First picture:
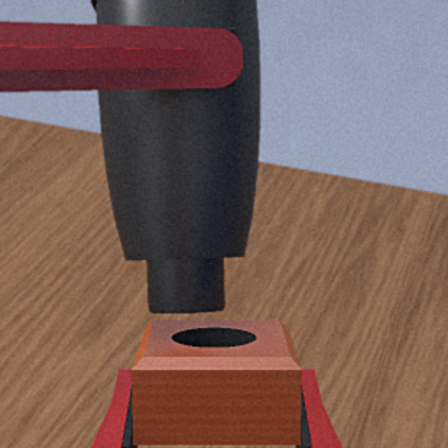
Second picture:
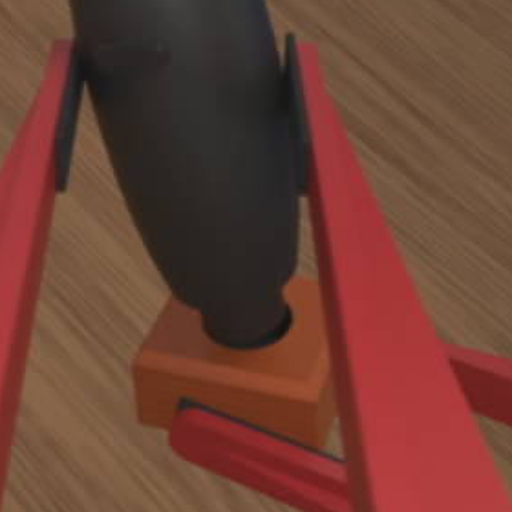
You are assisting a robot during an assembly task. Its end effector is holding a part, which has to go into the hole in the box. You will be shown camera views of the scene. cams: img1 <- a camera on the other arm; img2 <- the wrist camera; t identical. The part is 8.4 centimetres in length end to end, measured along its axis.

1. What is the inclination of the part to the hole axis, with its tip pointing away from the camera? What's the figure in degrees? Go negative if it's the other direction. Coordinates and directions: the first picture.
-9

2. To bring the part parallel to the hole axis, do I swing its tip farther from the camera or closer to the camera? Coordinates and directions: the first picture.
farther

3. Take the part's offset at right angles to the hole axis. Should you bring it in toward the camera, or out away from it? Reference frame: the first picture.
Out away from it

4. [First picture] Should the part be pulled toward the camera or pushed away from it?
pushed

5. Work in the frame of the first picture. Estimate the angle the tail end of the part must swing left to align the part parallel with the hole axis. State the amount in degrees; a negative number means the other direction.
-2

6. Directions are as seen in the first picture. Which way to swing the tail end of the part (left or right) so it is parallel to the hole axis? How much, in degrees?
2° right

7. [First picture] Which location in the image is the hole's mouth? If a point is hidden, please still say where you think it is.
(214, 337)

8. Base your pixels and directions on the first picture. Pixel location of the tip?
(186, 311)

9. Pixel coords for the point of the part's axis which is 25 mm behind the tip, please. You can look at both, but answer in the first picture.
(182, 181)

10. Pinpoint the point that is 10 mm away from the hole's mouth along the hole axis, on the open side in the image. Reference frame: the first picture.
(214, 287)

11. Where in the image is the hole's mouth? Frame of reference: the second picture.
(247, 318)

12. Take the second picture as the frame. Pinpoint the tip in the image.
(244, 314)

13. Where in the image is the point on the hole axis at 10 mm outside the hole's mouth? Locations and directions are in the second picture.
(244, 273)

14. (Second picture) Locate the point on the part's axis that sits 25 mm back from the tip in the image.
(214, 195)

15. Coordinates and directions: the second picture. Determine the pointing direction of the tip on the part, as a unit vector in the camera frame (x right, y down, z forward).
[0.21, 0.90, 0.37]

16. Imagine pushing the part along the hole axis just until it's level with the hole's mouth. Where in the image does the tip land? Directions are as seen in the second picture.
(245, 339)

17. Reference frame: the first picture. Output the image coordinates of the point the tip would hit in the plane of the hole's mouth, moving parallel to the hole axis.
(187, 339)
